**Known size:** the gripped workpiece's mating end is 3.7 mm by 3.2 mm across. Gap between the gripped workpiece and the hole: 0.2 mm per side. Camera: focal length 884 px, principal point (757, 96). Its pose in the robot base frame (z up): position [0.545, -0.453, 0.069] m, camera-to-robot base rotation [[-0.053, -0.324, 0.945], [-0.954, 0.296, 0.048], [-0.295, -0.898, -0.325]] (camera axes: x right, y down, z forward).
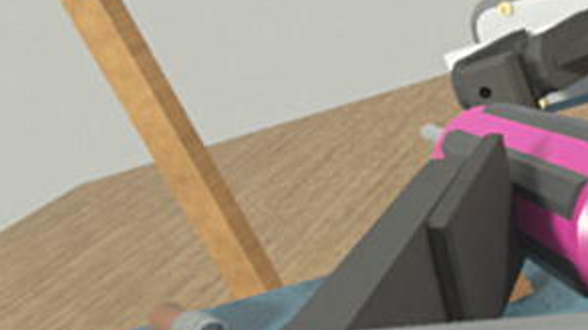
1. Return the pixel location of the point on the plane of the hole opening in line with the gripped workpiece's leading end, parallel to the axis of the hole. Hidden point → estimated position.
(489, 88)
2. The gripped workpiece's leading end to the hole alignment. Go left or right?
left
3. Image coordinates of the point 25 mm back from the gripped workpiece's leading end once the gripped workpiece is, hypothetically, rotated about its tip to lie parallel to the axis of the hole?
(384, 162)
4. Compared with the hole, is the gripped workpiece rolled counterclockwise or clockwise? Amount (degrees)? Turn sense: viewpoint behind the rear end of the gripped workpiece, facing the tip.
Can't tell exactly from this view: probably between 0° and 36° counterclockwise. I'd look again from closer, or from another side.
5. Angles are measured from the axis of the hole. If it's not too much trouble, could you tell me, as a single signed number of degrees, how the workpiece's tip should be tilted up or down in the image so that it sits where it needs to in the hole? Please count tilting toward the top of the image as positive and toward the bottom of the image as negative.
+7°
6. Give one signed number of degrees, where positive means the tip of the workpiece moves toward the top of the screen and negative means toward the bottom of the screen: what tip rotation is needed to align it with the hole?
7
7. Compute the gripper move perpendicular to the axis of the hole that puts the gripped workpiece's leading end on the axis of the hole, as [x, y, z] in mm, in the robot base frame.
[-0.1, 1.8, -0.9]
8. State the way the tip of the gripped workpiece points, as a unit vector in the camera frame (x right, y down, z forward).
[-0.53, -0.06, 0.85]
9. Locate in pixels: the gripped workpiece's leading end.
(427, 131)
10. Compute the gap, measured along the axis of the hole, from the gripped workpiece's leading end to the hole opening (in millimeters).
50.2
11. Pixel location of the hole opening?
(485, 92)
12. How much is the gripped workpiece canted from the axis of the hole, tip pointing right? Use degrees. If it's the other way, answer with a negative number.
-31
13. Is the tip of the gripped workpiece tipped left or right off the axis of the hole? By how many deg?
31° left
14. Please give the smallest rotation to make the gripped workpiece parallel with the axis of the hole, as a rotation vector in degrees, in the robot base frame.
[-4, 2, -31]
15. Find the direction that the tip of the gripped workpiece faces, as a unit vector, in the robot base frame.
[0.85, 0.53, -0.07]
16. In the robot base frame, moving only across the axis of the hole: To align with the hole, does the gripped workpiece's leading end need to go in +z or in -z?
-z
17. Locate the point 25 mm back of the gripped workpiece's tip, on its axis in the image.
(453, 142)
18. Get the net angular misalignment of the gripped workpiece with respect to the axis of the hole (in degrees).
32
